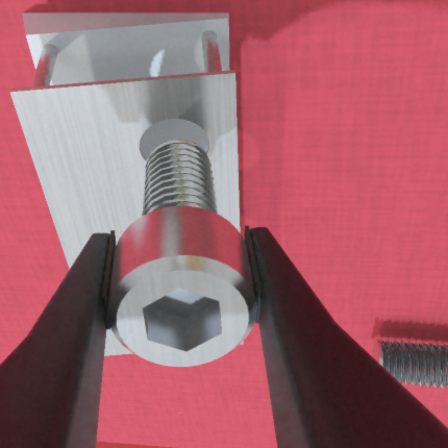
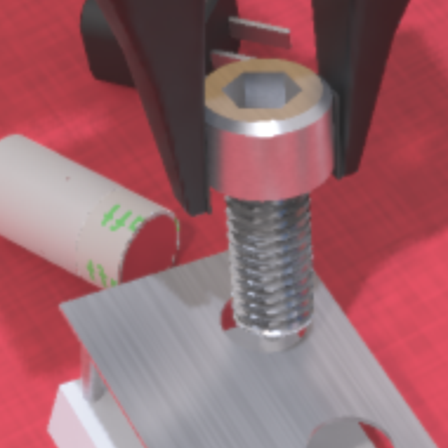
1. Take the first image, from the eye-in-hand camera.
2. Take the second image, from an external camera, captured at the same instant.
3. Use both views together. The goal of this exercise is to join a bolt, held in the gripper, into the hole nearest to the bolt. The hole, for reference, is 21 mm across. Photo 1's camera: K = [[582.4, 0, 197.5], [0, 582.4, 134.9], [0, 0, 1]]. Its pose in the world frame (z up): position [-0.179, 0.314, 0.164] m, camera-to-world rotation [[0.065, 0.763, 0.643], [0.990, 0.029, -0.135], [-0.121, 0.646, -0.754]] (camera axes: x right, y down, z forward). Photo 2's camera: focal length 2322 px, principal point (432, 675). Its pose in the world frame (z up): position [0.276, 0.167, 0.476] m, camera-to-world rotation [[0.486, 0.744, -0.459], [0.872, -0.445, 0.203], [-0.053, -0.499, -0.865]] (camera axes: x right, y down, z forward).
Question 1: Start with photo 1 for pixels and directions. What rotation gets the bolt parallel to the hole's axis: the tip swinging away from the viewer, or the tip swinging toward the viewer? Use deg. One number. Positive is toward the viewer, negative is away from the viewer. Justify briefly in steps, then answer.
Tip at (178, 166)
50 mm back along its center line: (181, 284)
If it were straight, that would be at (184, 314)
The difference has a component of 26.2 px toward the viewer
At about 2.6 px/mm, that's 26.2 / 2.6 = 10.1 mm
Its rear end leans asin(10.1 / 50) = 12° that way, so its tip points away from the viewer
So: 12
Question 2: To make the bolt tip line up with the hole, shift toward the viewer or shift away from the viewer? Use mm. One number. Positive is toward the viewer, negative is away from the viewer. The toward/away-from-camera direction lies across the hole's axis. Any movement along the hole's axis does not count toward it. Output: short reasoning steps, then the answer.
Photo 1: tip at (178, 166), hole at (174, 146)
Photo 2: tip at (273, 314), hole at (263, 320)
Let g be the gap along the axis, d the offset away from photo 1's camera, and s the offset to the right in photo 1
s ≈ 0.9 mm
In photo 1 it looks 6.0 mm out along the axis: 0.66 g + 0.76 d = 6.0
In photo 2 it looks 1.5 mm out along the axis: 0.69 g - 0.65 d + 0.32 s = 1.5
Solving: g = 5.1 mm, d = 3.5 mm
So: 3.5
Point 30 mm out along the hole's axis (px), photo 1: (177, 222)
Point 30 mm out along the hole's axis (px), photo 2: (268, 229)
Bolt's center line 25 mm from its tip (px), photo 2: (269, 226)
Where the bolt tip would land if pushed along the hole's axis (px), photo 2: (272, 329)
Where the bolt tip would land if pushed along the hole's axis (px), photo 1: (177, 155)
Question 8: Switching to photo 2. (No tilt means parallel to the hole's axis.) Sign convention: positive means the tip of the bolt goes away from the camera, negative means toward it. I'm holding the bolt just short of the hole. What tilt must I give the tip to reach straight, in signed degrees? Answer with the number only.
10
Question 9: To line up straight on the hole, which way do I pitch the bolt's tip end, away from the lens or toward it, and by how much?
Away from the lens, 10°
